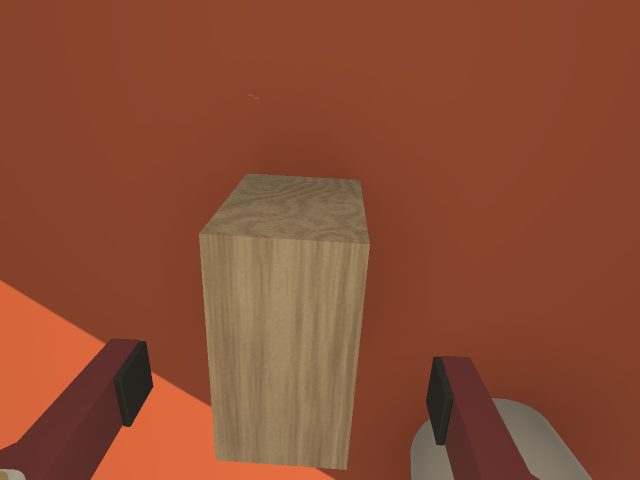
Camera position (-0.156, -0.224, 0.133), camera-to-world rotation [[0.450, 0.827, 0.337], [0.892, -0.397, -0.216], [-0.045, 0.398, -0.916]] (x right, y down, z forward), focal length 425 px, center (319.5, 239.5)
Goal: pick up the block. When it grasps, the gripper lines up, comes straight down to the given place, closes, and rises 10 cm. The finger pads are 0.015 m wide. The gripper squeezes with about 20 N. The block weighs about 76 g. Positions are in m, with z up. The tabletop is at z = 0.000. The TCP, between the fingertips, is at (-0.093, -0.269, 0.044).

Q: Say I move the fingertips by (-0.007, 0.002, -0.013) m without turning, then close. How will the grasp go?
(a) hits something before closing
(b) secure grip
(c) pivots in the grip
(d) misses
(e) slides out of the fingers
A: b

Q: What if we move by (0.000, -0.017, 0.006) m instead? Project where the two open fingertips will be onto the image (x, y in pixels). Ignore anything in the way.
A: (88, 400) and (370, 416)

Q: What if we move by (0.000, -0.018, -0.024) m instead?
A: (136, 333) and (363, 345)

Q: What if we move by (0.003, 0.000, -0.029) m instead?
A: (192, 312) and (415, 323)

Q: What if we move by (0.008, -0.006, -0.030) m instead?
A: (185, 328) and (403, 339)
